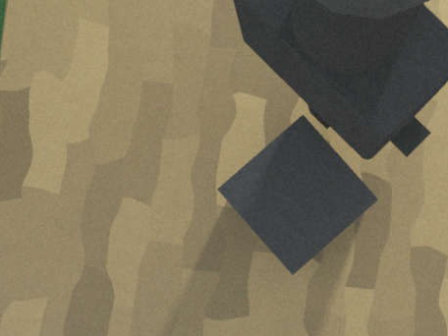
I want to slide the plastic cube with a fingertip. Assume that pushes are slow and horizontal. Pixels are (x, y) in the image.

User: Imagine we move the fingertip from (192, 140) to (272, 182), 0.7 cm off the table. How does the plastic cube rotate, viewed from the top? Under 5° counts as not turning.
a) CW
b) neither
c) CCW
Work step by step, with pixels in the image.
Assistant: In the image, it goes mostly right.
The center of mass is at (297, 198).
The push's line passes through the center of mass.
Pushing right, through the center of mass, slides it with almost no turn.
Answer: b
